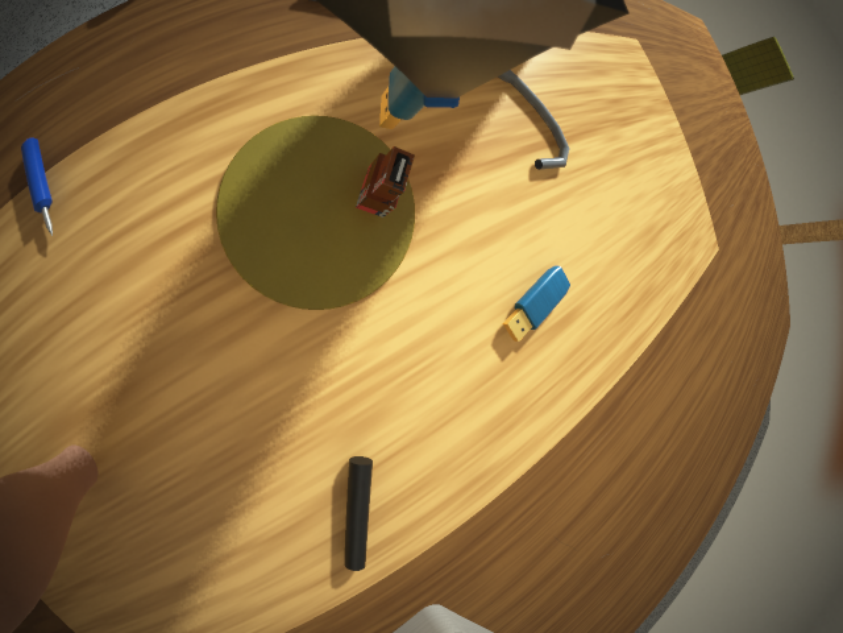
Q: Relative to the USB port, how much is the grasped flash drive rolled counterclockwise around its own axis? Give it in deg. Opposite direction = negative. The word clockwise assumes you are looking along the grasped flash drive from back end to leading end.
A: 15
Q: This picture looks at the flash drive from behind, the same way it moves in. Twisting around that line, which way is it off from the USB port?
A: Counterclockwise.
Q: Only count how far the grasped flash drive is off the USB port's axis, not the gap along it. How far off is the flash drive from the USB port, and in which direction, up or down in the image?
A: 10 mm up
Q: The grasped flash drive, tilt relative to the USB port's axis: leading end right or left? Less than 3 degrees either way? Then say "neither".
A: neither
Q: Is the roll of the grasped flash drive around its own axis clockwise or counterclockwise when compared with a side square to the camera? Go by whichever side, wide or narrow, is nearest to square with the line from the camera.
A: Counterclockwise
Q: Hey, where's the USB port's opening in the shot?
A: (399, 168)
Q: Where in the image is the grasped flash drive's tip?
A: (387, 112)
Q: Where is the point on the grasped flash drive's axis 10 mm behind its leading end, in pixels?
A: (399, 97)
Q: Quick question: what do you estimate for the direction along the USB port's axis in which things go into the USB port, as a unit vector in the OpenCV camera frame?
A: [-0.41, -0.02, 0.91]
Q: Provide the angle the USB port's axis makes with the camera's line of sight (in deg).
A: 30
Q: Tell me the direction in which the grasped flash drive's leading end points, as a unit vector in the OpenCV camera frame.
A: [-0.42, -0.04, 0.90]
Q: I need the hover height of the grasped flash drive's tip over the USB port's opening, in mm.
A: 21
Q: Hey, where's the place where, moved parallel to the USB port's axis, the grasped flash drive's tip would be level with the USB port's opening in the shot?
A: (367, 140)
